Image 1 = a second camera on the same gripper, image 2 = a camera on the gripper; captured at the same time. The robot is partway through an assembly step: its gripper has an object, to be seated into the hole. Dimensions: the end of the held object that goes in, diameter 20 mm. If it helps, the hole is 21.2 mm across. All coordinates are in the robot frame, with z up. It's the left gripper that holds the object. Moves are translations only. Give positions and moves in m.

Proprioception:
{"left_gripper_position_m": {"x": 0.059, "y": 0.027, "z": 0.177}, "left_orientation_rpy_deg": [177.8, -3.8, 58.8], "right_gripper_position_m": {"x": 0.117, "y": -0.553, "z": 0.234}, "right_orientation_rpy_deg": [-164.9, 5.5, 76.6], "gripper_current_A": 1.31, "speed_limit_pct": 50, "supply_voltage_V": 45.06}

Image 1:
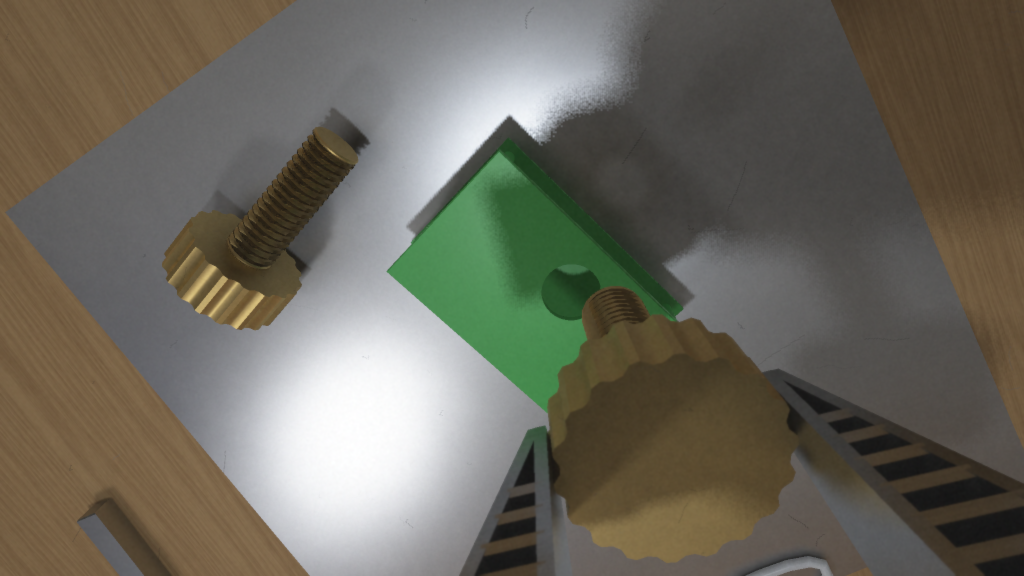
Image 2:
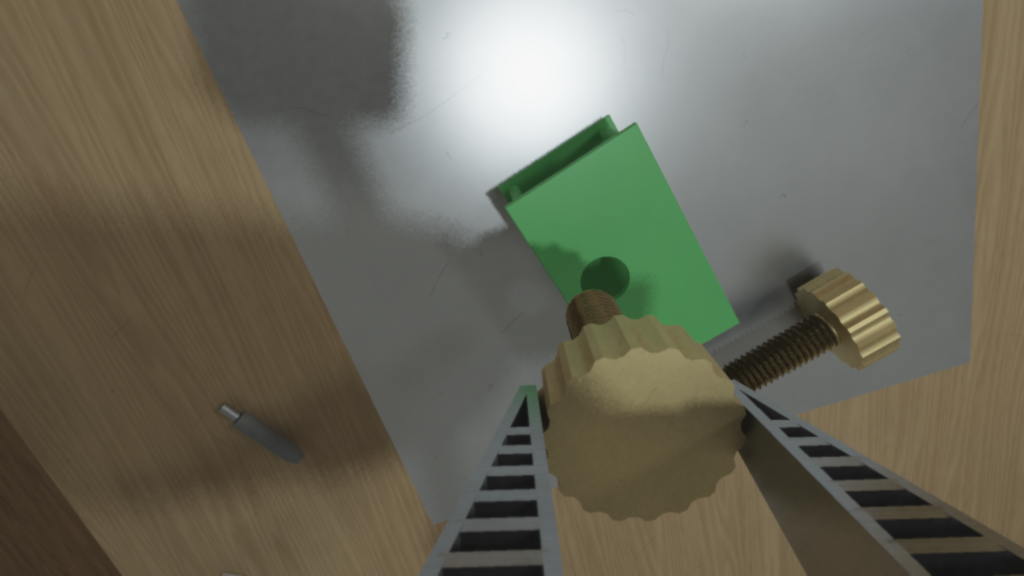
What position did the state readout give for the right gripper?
{"x": 0.117, "y": -0.553, "z": 0.234}
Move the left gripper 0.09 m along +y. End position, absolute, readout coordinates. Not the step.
{"x": 0.059, "y": 0.117, "z": 0.177}
